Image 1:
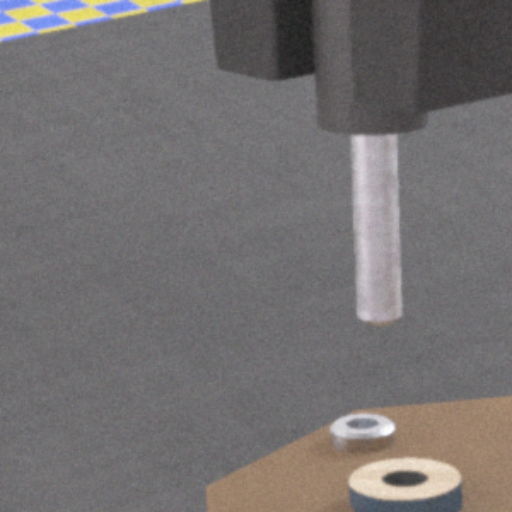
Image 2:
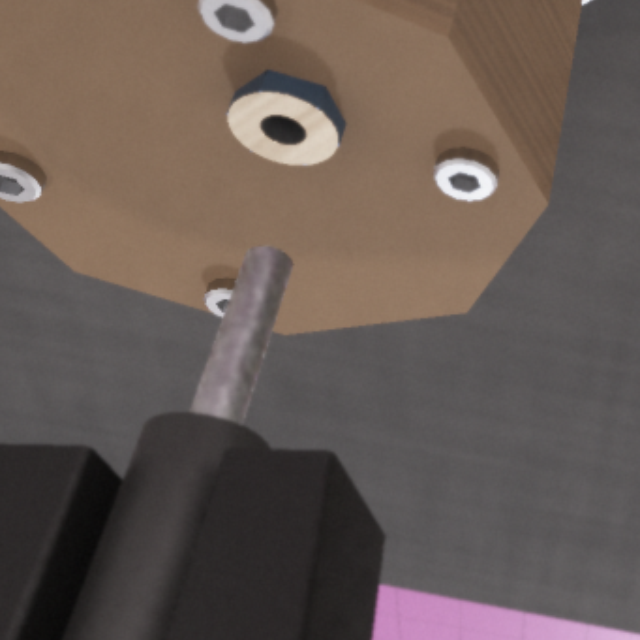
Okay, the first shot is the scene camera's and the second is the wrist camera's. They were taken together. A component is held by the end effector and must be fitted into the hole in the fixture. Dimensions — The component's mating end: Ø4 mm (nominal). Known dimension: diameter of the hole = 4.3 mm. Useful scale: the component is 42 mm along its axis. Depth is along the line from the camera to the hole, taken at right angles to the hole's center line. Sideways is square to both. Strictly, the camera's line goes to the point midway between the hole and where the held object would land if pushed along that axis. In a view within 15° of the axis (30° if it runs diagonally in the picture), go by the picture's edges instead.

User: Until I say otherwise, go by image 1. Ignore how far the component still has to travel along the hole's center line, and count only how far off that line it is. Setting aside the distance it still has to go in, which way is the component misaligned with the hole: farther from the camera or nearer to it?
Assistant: Farther
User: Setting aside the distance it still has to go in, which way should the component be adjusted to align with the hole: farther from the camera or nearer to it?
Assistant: Nearer
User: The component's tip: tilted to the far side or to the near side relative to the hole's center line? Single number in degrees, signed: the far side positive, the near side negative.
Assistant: 0
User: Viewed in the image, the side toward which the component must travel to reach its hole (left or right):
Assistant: Right
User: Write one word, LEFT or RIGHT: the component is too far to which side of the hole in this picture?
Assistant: LEFT
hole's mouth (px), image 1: (405, 479)
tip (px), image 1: (379, 321)
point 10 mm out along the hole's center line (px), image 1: (402, 374)
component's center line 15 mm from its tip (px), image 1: (374, 156)
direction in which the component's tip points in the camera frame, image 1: [-0.01, 0.94, 0.35]
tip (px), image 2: (271, 254)
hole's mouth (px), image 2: (283, 129)
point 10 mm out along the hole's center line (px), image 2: (253, 214)
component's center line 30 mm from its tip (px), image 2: (156, 595)
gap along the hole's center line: 14.4 mm
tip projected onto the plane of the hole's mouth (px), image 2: (312, 130)
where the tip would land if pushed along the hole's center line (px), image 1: (384, 471)
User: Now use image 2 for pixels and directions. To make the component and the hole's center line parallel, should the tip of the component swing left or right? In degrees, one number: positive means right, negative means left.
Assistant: 0
